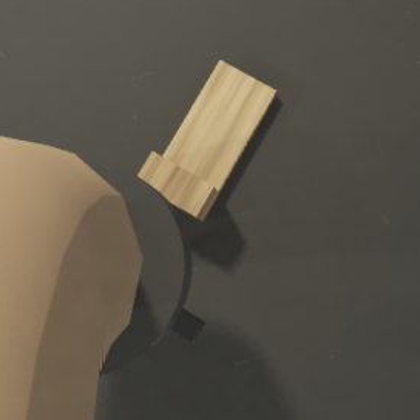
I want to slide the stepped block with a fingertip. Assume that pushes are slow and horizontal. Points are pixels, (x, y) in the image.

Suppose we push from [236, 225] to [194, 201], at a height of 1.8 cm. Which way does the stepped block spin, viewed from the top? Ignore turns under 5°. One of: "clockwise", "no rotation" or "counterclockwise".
clockwise
